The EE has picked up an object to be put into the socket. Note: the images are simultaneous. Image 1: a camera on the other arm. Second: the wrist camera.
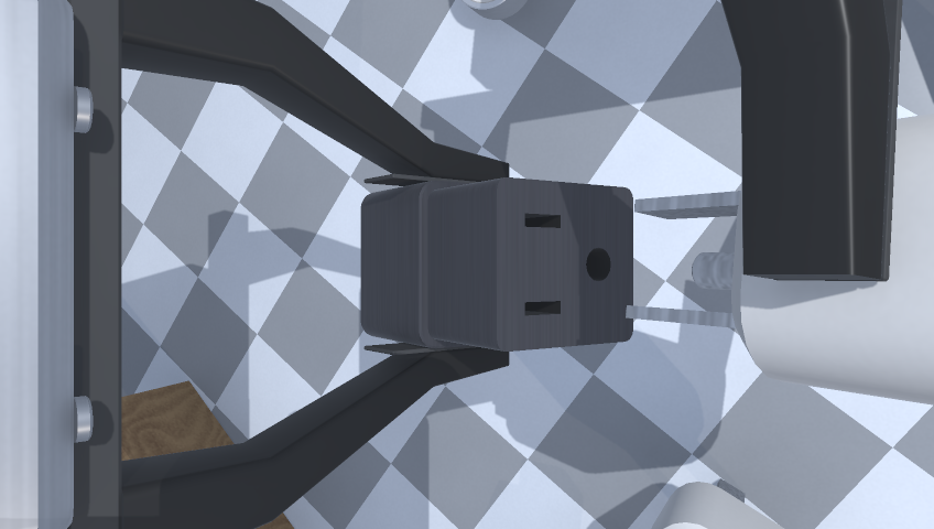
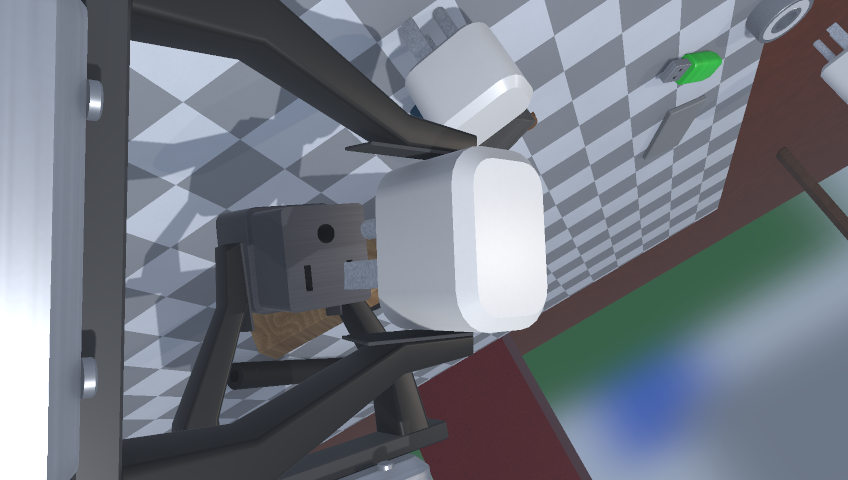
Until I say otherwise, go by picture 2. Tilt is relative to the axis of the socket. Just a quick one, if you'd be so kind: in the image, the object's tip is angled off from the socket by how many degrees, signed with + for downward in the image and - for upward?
+3°

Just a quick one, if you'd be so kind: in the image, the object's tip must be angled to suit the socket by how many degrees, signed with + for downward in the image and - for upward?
-3°

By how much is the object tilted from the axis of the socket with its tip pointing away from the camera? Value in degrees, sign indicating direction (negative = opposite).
0

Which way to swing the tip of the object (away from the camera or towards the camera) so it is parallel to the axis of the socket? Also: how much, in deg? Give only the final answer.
0°

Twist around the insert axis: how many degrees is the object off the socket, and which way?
6°, clockwise

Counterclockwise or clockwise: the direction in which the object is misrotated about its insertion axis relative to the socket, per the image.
clockwise
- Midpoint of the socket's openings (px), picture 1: (569, 264)
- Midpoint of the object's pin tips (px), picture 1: (672, 265)
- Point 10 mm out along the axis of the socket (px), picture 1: (618, 264)
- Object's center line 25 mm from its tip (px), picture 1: (883, 268)
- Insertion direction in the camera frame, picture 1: [-0.55, 0.00, 0.84]
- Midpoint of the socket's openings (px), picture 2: (328, 255)
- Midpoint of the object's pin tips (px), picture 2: (368, 254)
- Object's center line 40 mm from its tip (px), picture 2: (484, 240)
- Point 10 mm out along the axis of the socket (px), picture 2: (348, 255)
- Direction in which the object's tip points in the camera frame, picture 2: [-0.62, 0.08, 0.78]
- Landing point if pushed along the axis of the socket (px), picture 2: (328, 255)
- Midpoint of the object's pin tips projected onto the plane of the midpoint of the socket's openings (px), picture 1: (570, 265)
